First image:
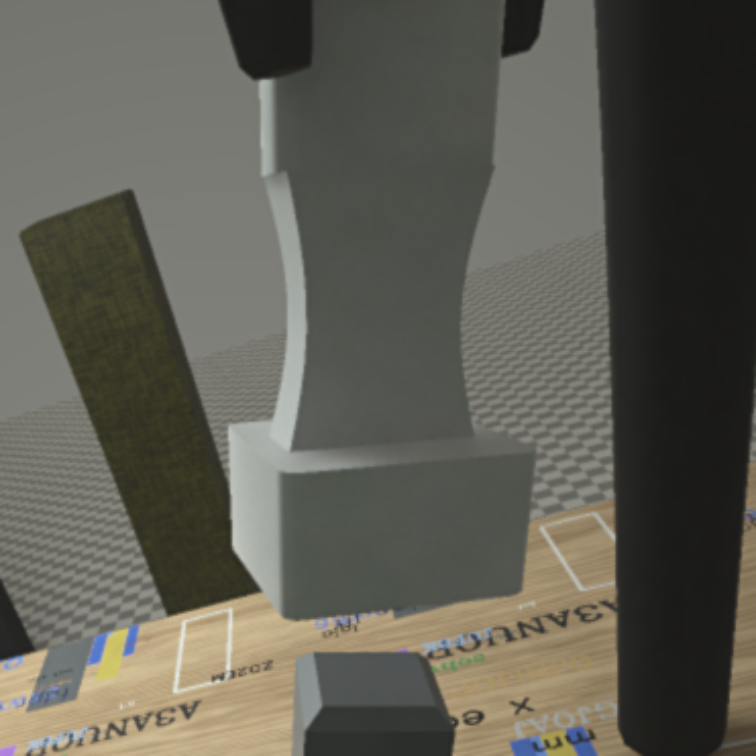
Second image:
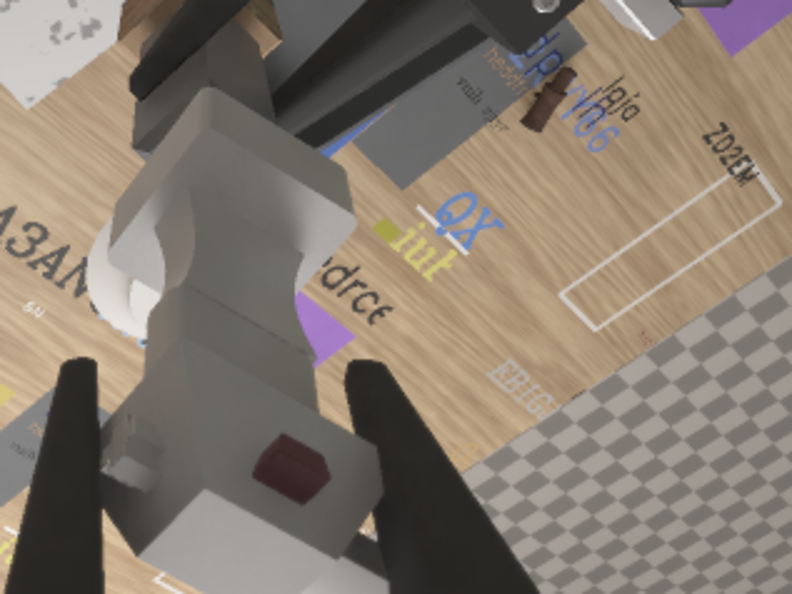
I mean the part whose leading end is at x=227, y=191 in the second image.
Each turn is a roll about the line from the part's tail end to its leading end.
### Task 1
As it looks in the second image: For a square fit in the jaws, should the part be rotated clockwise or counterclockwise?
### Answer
Counterclockwise

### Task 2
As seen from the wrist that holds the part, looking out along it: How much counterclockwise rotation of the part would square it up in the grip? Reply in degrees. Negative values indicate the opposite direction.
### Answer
31
